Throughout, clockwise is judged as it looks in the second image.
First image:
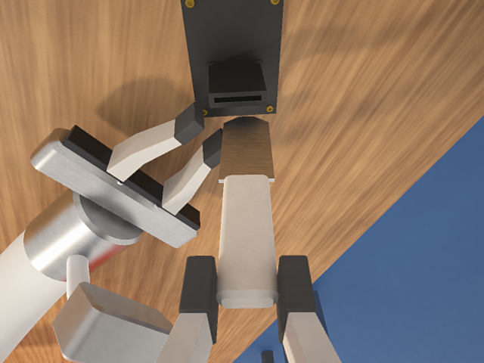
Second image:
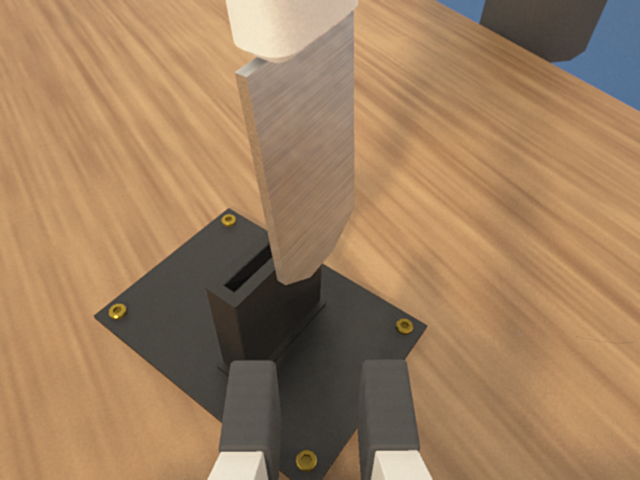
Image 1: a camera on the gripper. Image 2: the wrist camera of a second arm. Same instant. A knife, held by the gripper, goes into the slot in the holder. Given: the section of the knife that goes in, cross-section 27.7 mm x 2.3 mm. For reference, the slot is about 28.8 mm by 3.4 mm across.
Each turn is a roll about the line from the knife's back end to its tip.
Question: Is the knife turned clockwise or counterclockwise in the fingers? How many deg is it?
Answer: 1° counterclockwise
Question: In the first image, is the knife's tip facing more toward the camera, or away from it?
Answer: Away
